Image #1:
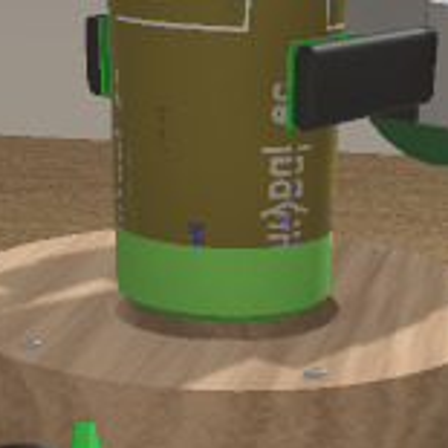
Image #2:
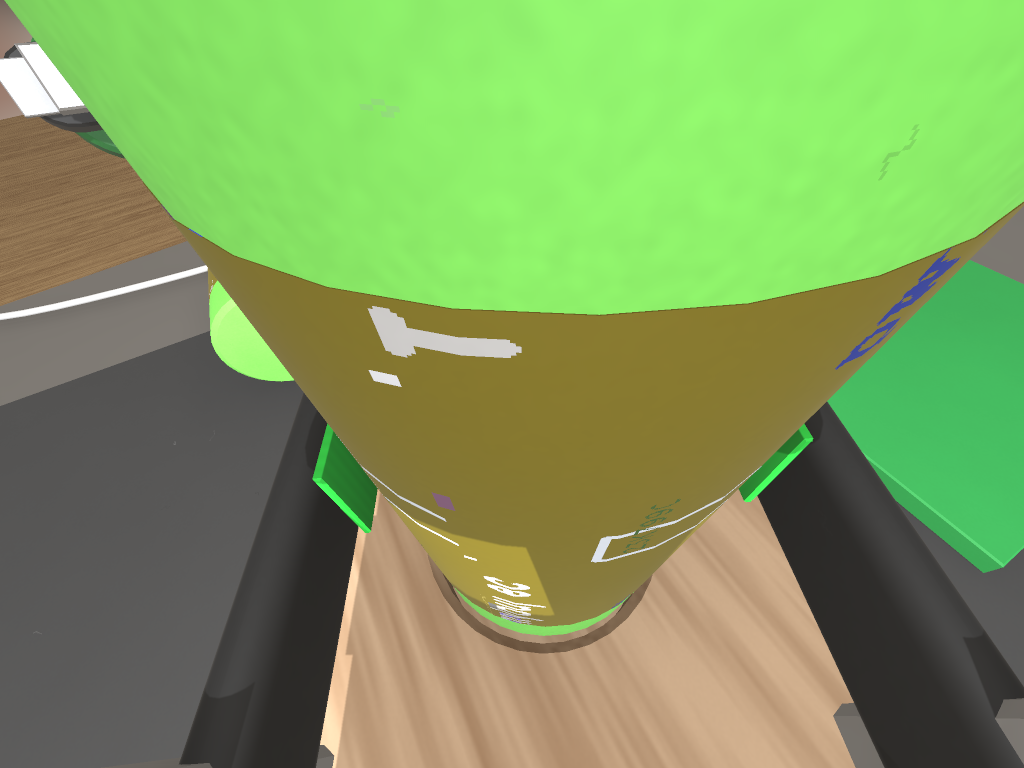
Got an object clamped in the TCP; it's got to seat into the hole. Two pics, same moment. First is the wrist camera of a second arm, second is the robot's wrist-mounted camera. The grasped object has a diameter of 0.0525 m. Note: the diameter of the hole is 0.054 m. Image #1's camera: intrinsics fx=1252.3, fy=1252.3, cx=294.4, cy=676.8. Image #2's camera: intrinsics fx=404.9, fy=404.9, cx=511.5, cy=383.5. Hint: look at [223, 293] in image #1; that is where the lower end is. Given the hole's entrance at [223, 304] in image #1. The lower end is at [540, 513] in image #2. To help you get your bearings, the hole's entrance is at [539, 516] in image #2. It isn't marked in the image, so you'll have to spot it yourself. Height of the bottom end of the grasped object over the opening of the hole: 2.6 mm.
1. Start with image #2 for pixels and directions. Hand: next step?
It's lined up and straight, so guide it straight in.
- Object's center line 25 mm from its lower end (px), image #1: [224, 187]
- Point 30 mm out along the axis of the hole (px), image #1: [224, 177]
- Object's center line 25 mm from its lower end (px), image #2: [542, 469]
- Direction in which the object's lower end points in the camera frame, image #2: [0.04, 0.60, 0.80]
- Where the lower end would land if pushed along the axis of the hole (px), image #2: [540, 516]
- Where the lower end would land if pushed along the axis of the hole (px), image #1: [223, 304]
